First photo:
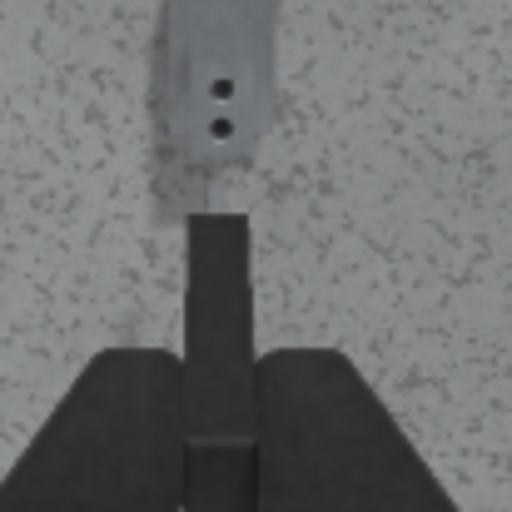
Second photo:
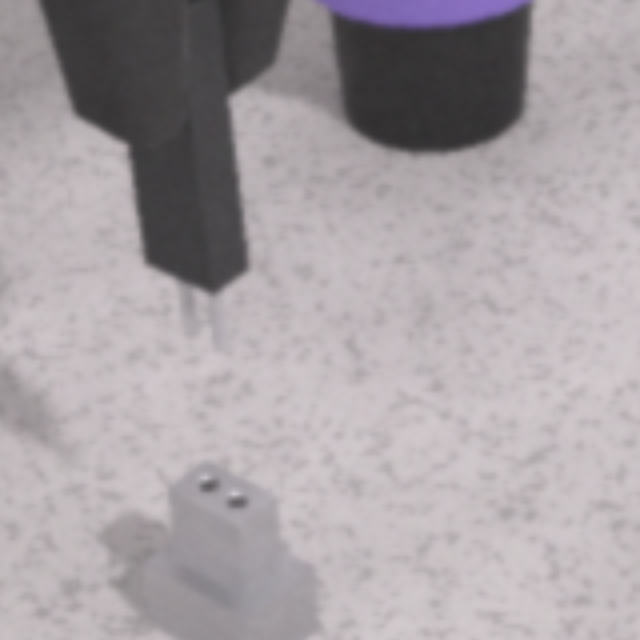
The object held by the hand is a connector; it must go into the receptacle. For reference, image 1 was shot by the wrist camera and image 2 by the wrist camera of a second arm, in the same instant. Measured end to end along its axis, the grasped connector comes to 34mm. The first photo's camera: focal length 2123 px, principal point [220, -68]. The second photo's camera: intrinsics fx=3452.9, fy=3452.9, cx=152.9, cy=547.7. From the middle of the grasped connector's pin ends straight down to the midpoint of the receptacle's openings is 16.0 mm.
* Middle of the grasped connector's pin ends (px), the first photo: [216, 209]
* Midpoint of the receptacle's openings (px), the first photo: [222, 110]
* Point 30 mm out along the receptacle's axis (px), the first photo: [222, 296]
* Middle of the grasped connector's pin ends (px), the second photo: [207, 341]
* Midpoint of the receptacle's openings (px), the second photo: [222, 492]
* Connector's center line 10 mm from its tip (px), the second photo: [194, 244]
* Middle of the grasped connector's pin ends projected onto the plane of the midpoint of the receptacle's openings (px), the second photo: [220, 487]
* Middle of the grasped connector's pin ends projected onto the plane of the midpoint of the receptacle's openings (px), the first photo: [217, 117]

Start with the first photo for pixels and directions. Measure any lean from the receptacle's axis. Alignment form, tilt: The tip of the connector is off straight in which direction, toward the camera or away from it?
The tip is off straight by 2° toward the camera.

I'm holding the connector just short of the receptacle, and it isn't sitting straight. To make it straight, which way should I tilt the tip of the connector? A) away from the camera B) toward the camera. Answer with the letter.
A
